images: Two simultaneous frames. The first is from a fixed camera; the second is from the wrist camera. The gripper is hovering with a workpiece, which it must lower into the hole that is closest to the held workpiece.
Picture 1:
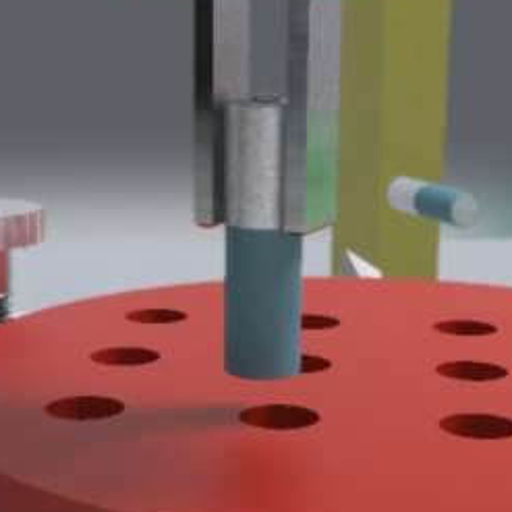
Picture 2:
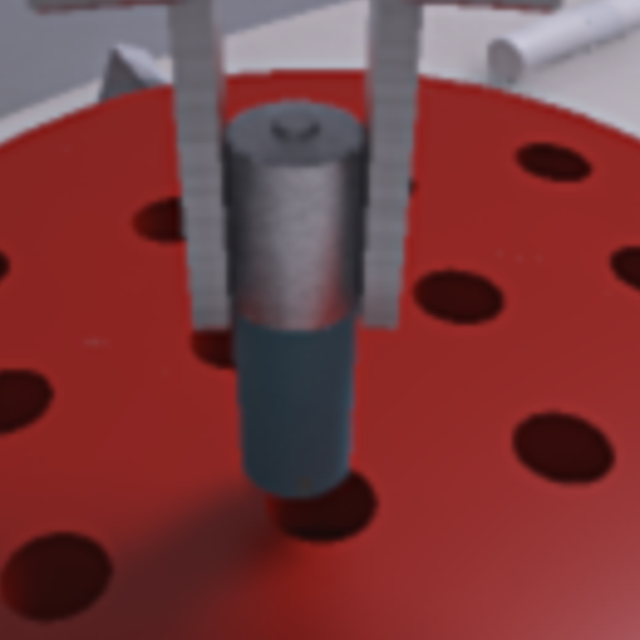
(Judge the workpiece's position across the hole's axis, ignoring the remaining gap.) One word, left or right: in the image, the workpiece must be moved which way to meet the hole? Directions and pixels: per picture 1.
right

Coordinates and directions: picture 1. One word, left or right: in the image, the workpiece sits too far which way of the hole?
left
